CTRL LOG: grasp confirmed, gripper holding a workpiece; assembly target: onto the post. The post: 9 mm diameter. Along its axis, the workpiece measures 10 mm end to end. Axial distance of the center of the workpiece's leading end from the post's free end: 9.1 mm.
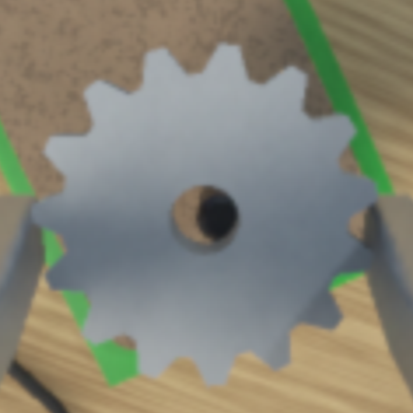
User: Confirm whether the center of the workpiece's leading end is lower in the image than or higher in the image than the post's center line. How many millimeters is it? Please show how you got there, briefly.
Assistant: Leading end at (206, 210), post at (221, 219)
Gap along the axis ≈ 9.1 mm
Pushed straight on, it lands at (206, 203)
Its miss has a component of 15.6 px up in the image
Scale that way ≈ 5.49 px/mm
Offset = 15.6 / 5.49 = 2.8 mm
Final answer: 2.8 mm higher
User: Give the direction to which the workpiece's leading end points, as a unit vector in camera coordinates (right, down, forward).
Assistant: [0.03, -0.18, 0.98]
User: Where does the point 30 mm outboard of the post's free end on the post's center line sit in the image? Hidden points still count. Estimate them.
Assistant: (223, 250)
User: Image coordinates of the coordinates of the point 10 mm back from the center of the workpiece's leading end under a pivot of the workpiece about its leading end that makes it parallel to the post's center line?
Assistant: (205, 219)
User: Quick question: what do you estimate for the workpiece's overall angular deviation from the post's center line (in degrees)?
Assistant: 1
